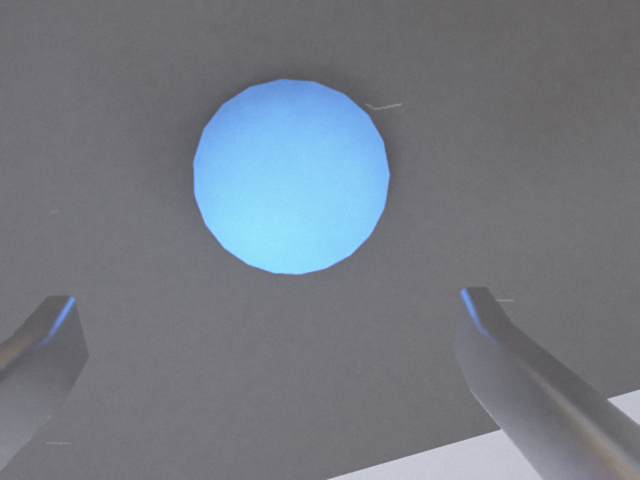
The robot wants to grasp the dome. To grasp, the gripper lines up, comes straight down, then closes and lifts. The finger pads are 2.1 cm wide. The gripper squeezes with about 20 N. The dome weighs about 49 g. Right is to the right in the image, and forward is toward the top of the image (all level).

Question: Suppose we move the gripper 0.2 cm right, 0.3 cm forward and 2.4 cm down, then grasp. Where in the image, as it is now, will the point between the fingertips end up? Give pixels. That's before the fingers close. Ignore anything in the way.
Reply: (280, 268)

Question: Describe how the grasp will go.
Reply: The fingers miss it, and close on air.

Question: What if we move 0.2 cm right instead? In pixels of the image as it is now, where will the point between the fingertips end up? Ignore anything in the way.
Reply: (277, 324)

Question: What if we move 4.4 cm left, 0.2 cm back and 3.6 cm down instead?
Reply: (140, 264)
